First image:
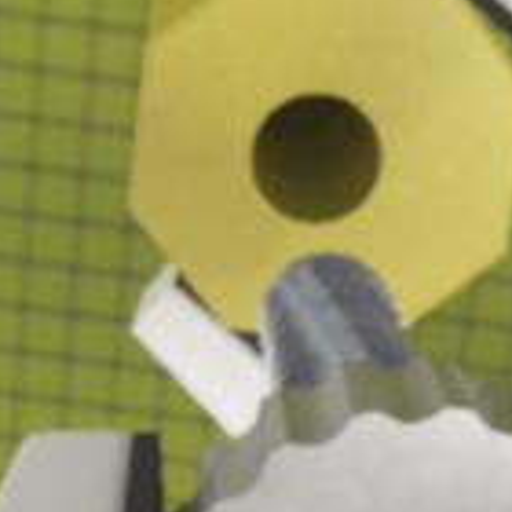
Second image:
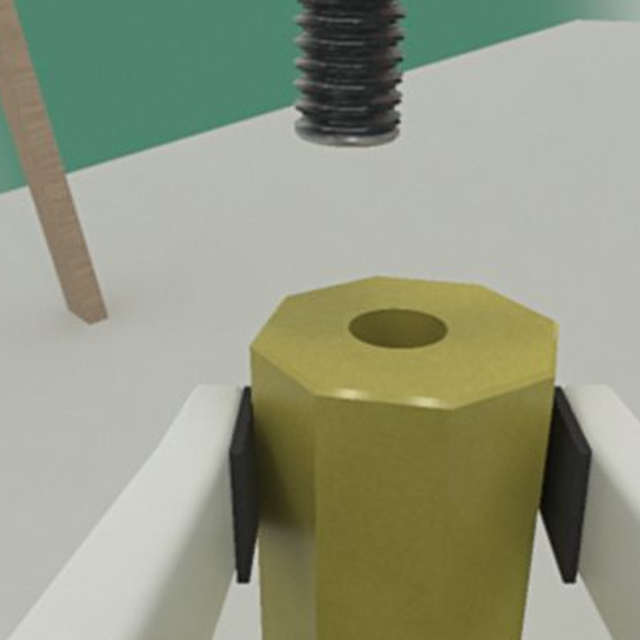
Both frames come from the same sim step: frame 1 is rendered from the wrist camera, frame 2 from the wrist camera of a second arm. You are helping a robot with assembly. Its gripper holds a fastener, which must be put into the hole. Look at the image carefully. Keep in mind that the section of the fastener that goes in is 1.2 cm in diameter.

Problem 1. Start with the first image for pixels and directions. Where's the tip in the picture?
[326, 315]
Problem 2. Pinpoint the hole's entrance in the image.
[316, 158]
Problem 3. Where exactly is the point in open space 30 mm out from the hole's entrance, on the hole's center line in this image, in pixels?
[334, 230]
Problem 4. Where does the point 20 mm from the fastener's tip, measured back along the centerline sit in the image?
[344, 381]
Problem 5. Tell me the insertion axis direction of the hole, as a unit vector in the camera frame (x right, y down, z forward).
[-0.03, -0.36, 0.93]
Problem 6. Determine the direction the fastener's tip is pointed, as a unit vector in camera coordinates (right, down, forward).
[-0.04, -0.35, 0.94]
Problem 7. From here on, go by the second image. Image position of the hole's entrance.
[398, 328]
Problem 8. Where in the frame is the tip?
[347, 135]
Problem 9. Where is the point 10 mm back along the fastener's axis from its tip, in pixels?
[349, 37]
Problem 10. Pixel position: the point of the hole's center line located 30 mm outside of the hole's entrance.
[408, 79]
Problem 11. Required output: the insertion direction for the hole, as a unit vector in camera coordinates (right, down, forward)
[-0.01, 0.86, 0.50]
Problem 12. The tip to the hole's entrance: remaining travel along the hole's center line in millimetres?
25.1 mm
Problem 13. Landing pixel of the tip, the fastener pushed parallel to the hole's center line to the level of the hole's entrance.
[345, 345]
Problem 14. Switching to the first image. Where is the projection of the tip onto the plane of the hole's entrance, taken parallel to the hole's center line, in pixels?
[312, 247]
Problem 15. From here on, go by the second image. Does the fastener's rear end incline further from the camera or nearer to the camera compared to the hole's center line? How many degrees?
0 deg
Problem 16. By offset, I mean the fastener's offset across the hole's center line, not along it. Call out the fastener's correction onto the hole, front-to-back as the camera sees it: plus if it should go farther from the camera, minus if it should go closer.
+5.6 mm
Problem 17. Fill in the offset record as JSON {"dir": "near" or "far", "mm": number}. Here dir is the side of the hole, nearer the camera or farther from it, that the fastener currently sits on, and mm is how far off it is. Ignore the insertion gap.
{"dir": "near", "mm": 5.6}
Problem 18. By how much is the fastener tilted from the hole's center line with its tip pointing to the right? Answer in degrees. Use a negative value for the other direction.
-1
